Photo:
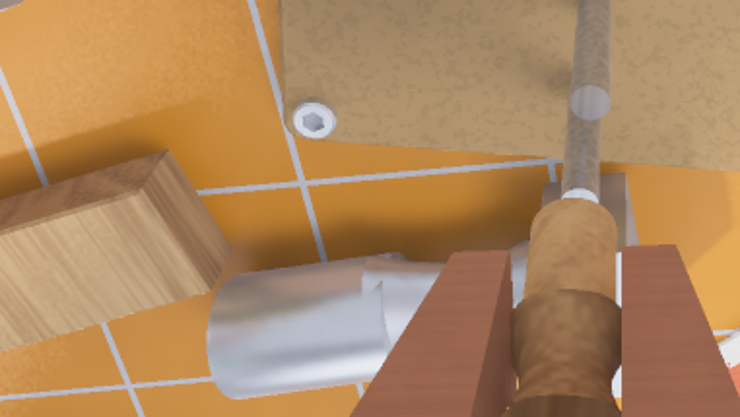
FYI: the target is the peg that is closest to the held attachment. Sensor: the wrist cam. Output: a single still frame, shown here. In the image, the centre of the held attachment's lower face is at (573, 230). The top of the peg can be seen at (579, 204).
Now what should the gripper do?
Shift the held attachment 3.9 mm to the far side. Then push it straight on.
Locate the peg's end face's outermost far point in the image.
(578, 219)
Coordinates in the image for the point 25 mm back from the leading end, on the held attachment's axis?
(564, 404)
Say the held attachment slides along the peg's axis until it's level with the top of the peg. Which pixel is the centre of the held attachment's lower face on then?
(576, 179)
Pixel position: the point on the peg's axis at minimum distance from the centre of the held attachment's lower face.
(576, 255)
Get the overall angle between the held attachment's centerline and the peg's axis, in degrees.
0.0°
